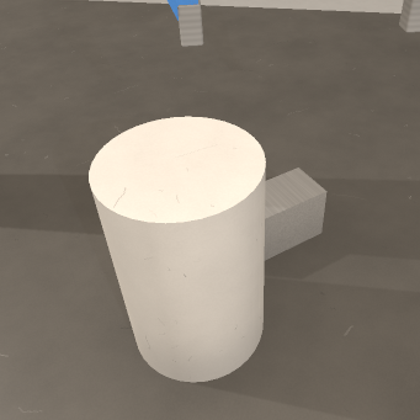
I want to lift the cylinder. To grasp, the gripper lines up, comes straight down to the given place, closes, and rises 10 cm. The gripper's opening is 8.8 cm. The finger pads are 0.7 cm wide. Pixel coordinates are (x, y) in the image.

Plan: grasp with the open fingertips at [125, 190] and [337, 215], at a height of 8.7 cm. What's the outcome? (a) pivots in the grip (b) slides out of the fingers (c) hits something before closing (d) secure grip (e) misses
c
